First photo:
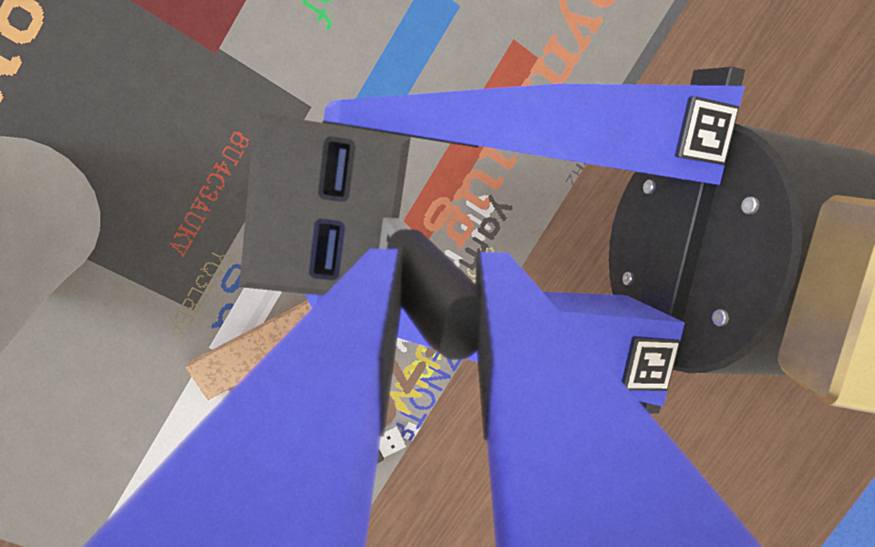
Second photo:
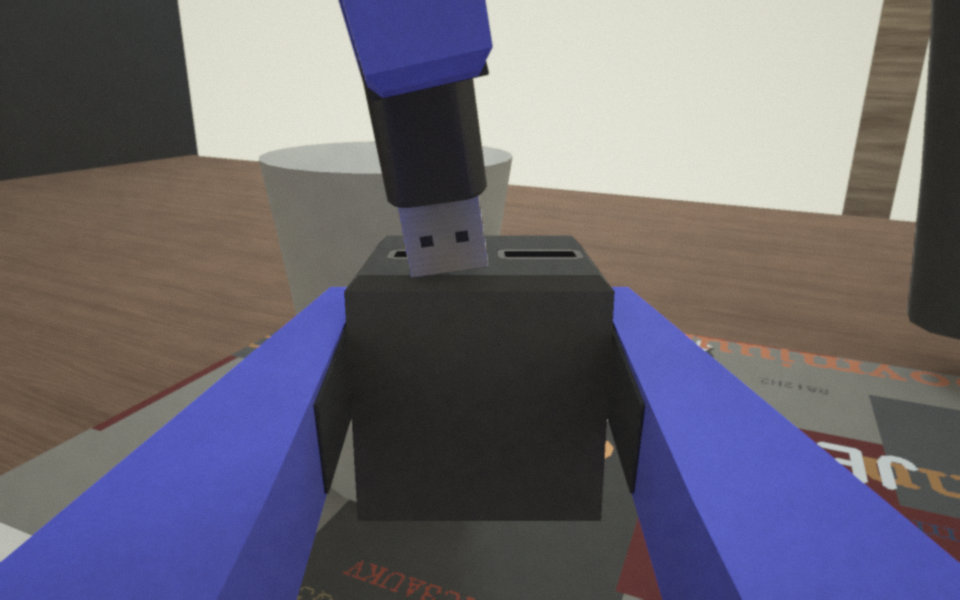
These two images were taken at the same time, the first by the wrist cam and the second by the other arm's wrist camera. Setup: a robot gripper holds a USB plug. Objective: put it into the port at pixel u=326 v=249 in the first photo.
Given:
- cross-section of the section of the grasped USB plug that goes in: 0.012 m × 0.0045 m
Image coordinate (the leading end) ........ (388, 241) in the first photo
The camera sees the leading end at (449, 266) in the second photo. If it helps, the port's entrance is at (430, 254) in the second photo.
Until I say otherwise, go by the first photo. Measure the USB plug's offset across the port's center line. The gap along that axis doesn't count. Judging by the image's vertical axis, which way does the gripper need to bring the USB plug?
Down

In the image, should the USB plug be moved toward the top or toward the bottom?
Bottom

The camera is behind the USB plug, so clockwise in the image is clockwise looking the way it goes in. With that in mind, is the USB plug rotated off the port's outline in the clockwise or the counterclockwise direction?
It's rotated off in the counterclockwise direction.

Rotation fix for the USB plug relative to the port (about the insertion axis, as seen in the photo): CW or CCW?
CW

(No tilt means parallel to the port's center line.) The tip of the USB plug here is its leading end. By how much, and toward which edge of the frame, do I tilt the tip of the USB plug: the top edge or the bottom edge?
9° toward the bottom edge

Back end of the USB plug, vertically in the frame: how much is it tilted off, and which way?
9°, down

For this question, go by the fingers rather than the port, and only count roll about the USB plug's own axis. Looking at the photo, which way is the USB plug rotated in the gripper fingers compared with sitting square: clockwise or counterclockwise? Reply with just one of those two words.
clockwise

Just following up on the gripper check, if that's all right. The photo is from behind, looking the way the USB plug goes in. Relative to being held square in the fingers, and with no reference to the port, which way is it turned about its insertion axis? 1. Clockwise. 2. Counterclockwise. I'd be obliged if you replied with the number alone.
1

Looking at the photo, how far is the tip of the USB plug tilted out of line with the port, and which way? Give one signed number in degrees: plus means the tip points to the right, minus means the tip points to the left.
-11°

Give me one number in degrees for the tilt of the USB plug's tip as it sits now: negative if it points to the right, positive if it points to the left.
+11°

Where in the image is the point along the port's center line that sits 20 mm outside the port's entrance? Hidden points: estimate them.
(326, 269)

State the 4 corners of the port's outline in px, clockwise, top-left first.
(319, 222), (340, 225), (334, 276), (313, 273)

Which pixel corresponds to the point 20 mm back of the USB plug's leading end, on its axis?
(415, 272)

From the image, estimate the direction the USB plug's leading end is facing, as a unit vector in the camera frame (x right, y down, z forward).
[-0.36, -0.37, 0.86]

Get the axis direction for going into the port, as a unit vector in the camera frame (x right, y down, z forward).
[-0.18, -0.23, 0.96]

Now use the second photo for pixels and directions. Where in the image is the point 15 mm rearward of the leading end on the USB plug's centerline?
(434, 174)

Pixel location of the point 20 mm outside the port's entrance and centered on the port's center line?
(428, 138)

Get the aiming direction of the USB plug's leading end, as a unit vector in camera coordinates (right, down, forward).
[0.13, 0.87, 0.47]

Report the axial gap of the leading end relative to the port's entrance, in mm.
1

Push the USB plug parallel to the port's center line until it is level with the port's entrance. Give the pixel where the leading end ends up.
(450, 274)

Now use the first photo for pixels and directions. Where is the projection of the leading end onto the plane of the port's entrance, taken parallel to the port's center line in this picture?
(388, 240)

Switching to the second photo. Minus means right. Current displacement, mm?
-3 mm

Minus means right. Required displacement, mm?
3 mm

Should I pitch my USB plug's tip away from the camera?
No.

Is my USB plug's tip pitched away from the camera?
Yes.
